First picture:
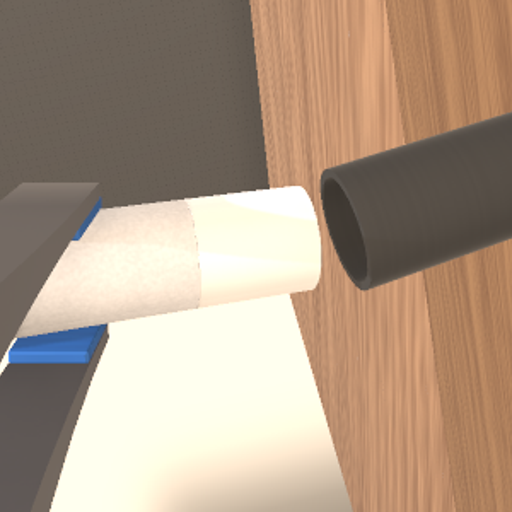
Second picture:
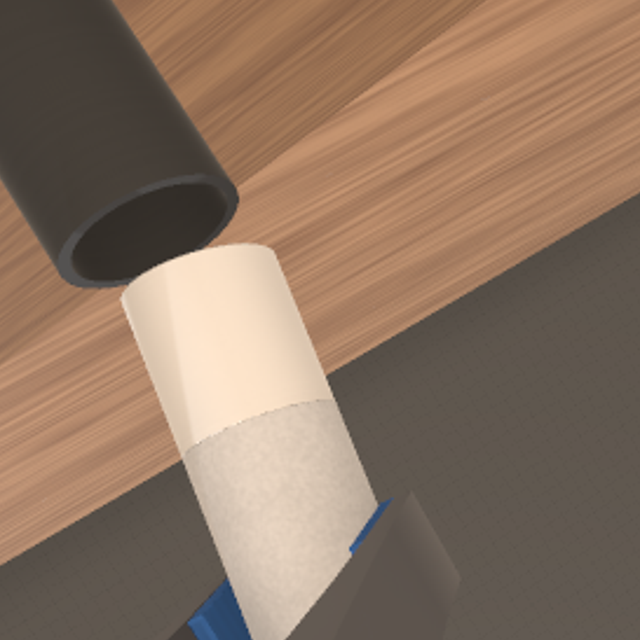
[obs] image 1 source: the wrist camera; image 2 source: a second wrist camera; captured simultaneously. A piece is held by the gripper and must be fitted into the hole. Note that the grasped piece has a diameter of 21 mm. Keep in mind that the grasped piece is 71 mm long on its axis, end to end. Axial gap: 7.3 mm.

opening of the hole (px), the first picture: (344, 229)
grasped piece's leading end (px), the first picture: (305, 237)
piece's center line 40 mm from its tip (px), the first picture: (102, 265)
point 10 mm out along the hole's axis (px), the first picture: (297, 245)
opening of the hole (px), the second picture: (152, 233)
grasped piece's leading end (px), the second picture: (199, 276)
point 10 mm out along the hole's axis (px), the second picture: (189, 291)
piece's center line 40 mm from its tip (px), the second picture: (305, 541)
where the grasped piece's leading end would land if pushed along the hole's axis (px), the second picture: (172, 234)
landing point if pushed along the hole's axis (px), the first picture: (338, 226)
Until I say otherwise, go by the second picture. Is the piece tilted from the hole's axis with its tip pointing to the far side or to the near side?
near side
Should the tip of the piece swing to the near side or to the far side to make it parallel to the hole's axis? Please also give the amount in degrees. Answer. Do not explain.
far side, 4.0°
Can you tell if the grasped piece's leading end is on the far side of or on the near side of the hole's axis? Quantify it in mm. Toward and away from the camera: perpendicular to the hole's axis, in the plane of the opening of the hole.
far side, 3.2 mm
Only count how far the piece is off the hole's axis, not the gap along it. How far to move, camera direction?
3.2 mm toward the camera.
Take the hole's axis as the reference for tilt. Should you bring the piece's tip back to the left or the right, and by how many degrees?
The left, 10.1°
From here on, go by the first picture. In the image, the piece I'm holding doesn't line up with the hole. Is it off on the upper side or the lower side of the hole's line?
upper
